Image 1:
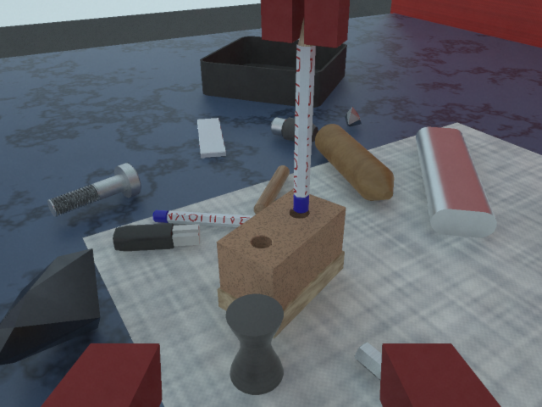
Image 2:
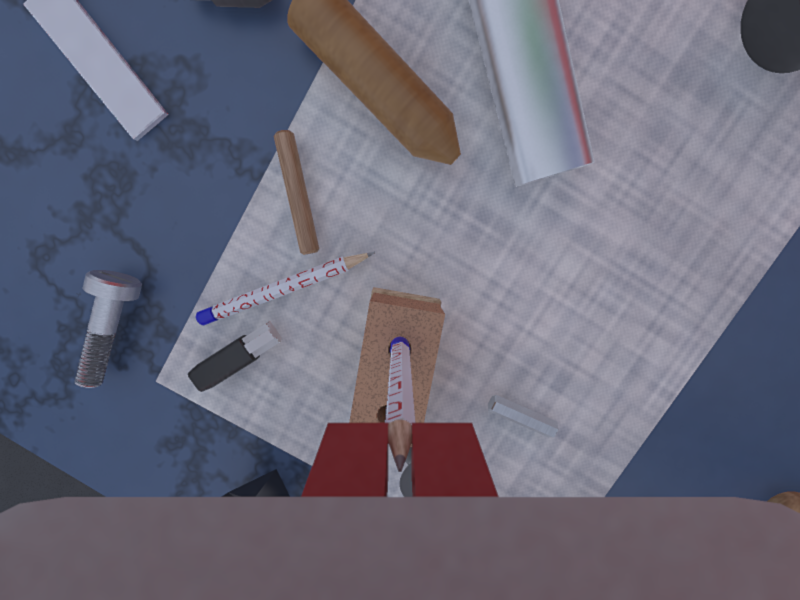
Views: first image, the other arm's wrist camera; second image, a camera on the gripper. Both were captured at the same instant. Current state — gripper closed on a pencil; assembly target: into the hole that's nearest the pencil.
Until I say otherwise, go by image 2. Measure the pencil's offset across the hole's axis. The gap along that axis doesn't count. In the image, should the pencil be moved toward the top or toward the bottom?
Bottom

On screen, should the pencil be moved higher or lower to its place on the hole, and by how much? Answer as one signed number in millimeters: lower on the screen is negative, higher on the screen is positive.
-2.1 mm

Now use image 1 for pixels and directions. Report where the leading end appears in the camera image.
[300, 210]

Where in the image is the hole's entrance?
[299, 212]

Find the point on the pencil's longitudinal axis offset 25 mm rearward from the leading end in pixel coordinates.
[302, 165]

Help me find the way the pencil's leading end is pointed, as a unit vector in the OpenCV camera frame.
[0.01, 0.85, 0.53]

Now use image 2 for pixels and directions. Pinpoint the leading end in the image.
[399, 344]

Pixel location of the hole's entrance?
[400, 349]

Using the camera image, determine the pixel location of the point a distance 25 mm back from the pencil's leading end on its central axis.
[399, 362]

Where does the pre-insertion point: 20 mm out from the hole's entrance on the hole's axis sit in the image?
[400, 363]

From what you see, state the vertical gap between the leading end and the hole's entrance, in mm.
0.1

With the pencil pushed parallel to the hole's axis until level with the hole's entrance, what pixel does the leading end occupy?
[399, 344]

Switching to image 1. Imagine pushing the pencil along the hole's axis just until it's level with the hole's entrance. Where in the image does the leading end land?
[300, 210]
